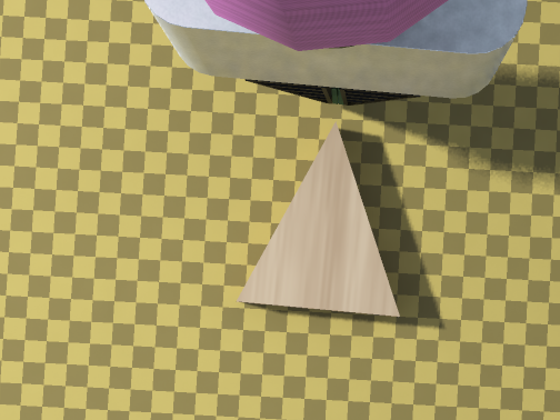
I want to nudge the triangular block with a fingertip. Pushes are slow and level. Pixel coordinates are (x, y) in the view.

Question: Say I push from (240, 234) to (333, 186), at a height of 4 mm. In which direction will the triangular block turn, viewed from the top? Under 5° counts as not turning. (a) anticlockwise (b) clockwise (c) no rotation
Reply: b
